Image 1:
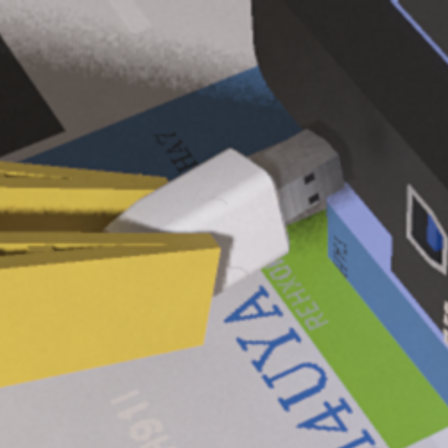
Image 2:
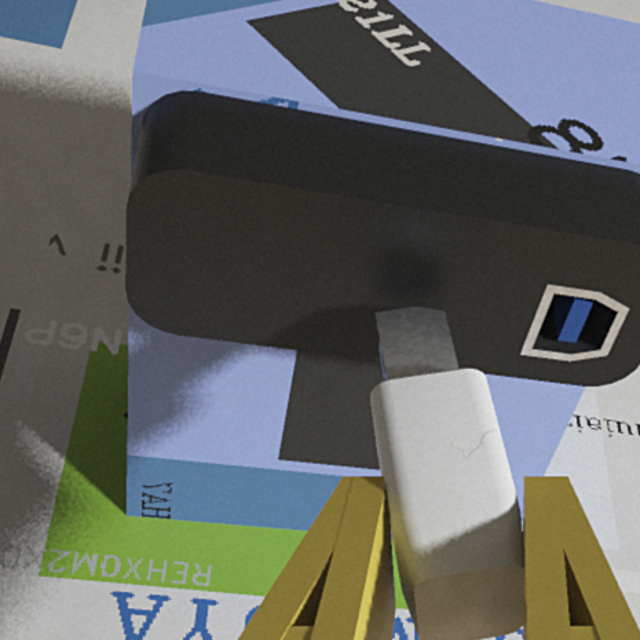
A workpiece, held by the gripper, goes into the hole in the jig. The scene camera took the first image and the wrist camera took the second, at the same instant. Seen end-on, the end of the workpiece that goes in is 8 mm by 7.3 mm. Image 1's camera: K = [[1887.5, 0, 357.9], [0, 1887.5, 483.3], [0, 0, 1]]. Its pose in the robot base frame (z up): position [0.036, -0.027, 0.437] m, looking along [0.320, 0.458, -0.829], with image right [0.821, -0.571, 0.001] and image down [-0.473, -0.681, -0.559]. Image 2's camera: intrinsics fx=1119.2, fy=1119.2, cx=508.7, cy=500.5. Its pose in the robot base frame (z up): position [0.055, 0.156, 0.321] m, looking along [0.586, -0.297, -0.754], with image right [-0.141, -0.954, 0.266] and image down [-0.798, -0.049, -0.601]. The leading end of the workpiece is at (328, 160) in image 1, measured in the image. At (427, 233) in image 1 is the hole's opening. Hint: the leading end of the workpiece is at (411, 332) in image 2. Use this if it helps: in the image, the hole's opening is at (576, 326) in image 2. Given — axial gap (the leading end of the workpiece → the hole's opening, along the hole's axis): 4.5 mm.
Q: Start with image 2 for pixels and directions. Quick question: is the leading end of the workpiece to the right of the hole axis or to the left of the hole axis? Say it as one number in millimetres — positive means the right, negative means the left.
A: -18.1

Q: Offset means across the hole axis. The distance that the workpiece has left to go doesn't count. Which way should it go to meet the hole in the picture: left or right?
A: Right

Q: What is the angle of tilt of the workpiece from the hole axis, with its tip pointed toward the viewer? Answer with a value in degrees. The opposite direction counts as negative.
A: +2
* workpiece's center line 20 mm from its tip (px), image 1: (215, 226)
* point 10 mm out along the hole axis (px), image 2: (587, 391)

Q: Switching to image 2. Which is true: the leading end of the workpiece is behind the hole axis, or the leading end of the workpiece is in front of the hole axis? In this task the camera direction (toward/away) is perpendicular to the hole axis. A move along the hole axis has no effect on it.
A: in front

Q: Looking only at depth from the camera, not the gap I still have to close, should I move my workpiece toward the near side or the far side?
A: Toward the far side.
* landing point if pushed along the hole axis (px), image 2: (410, 303)
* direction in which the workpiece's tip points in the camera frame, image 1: [0.78, -0.52, 0.35]

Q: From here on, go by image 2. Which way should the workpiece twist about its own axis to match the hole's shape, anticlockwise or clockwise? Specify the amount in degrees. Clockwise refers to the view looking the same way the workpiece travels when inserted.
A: clockwise, 15°

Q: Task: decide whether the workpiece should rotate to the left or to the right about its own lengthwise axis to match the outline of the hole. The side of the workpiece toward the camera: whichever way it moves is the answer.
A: right
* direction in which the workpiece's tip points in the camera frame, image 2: [-0.20, -0.80, 0.56]
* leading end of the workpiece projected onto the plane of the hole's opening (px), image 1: (354, 148)

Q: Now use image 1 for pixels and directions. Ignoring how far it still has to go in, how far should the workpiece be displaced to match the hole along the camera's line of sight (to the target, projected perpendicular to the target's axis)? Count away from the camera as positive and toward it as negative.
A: -11.9 mm

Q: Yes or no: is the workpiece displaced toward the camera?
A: No
